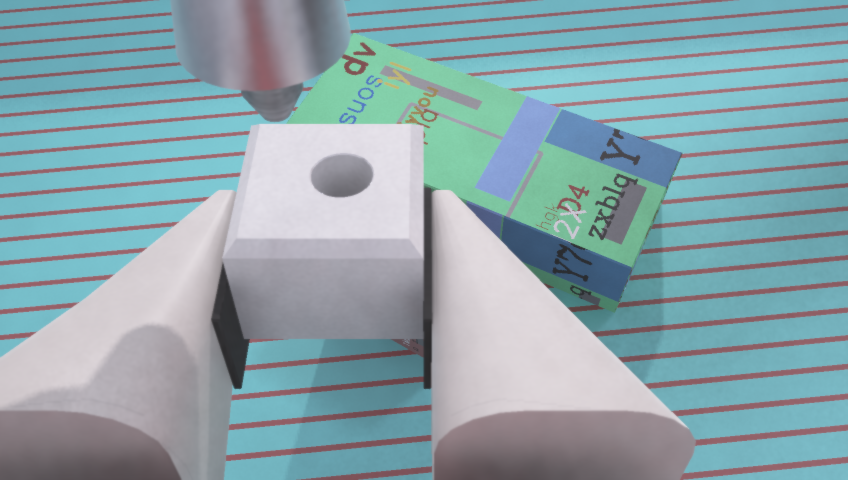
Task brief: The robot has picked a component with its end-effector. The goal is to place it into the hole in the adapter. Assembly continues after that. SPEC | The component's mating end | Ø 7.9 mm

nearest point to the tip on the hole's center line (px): (334, 101)
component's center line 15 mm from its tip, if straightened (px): (259, 12)
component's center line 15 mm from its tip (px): (259, 12)
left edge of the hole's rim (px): (310, 178)
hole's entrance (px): (341, 174)
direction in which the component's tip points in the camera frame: [0.00, 0.67, 0.74]
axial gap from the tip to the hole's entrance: 13.2 mm
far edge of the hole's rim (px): (338, 154)
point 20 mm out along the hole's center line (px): (330, 58)
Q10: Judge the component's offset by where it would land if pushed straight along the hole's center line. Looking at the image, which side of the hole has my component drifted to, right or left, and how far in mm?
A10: Left, 7.7 mm
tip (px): (276, 112)
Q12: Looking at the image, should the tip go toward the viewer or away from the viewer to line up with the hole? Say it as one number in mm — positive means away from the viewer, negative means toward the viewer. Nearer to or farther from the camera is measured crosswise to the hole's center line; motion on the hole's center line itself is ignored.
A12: 1.0
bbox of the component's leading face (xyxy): [261, 103, 290, 122]
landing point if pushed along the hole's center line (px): (288, 185)
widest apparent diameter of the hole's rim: 62 px
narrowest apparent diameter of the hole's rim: 42 px
